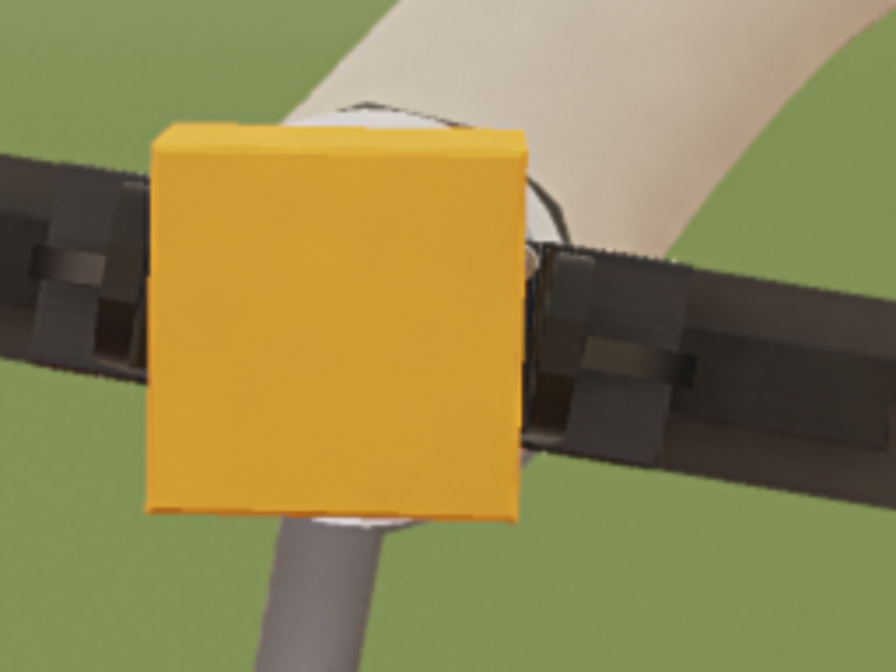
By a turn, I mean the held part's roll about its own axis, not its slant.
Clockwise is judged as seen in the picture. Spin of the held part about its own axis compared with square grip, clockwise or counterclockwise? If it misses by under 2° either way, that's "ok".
Counterclockwise
